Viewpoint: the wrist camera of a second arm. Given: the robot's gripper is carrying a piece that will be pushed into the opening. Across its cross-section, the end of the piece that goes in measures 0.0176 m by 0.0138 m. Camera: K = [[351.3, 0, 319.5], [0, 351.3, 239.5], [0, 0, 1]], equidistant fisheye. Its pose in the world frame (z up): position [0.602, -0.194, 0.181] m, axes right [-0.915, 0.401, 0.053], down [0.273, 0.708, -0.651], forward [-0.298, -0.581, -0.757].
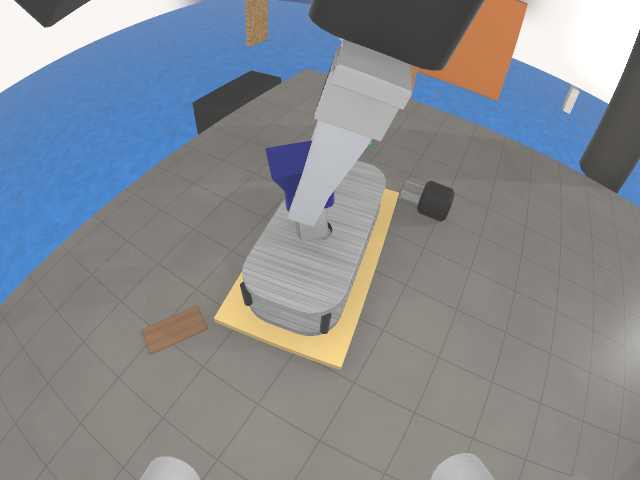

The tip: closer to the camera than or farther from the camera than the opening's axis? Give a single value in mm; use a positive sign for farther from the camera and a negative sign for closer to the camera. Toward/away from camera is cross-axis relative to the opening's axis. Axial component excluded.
-4.6
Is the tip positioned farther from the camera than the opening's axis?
No
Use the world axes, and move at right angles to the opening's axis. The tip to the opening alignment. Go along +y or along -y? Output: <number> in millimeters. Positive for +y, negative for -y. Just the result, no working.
-3.4
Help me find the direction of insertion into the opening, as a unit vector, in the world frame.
[0.00, 0.00, -1.00]
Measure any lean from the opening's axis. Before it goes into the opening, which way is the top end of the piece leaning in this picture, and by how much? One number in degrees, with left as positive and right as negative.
5°
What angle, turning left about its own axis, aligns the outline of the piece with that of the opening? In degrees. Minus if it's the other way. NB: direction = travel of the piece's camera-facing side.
33
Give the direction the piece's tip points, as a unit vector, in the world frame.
[-0.07, 0.05, -1.00]
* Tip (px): (312, 232)
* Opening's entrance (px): (315, 229)
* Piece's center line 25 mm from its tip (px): (309, 199)
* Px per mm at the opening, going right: 1.7
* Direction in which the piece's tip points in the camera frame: [0.03, 0.67, 0.74]
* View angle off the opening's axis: 42°
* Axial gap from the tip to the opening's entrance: 2.1 mm
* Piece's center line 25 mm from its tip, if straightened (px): (314, 200)
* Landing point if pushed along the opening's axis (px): (312, 235)
